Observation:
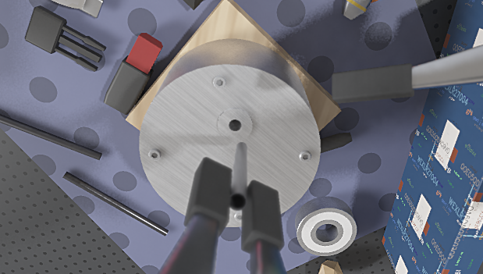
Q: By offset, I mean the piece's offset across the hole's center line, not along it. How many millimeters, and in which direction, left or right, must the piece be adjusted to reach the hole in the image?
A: 3.6 mm, left
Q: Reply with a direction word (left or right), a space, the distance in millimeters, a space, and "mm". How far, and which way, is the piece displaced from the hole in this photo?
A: right 3.6 mm
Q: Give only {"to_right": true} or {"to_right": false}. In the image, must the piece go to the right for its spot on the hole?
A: {"to_right": false}
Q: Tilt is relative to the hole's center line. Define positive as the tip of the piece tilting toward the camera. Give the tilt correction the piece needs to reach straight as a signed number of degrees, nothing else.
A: 16
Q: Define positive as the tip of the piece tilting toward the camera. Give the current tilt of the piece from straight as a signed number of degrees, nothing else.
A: -16
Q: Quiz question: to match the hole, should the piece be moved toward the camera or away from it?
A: Toward it
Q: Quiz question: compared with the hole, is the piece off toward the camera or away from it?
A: Away from it
